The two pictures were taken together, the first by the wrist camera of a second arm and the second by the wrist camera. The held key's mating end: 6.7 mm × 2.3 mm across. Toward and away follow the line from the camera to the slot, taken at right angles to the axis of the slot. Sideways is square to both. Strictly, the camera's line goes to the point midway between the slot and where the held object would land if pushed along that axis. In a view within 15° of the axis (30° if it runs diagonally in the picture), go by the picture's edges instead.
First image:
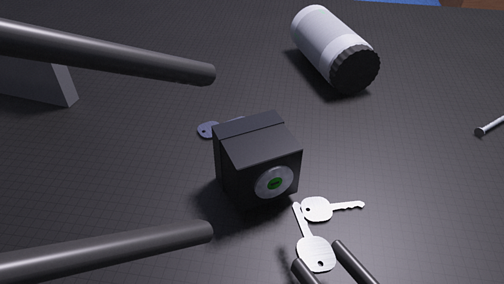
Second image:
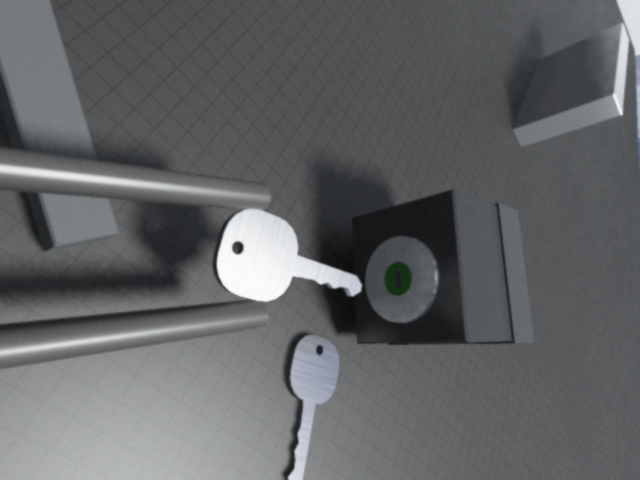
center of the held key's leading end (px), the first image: (295, 203)
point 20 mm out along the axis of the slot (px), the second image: (361, 274)
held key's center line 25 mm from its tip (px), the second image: (299, 268)
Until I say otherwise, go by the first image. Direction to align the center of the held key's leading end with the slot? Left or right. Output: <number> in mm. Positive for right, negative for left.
-4.6
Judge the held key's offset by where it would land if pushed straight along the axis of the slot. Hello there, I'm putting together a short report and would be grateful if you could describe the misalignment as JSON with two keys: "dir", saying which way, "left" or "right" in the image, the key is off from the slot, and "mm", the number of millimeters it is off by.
{"dir": "right", "mm": 4.6}
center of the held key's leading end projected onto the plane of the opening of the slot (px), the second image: (399, 291)
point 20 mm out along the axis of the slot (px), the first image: (287, 203)
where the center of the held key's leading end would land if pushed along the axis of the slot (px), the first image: (280, 181)
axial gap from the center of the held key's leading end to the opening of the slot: 22.4 mm
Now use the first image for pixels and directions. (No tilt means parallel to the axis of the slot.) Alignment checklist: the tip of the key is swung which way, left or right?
right
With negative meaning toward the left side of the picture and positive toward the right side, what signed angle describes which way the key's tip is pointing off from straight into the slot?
+10°
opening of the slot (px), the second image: (397, 278)
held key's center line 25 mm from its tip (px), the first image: (307, 233)
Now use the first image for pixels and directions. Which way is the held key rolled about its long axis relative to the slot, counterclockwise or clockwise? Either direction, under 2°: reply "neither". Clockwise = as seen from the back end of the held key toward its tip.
clockwise
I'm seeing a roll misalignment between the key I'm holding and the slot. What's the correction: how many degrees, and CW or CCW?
10° CCW
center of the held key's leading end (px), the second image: (358, 288)
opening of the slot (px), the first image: (274, 183)
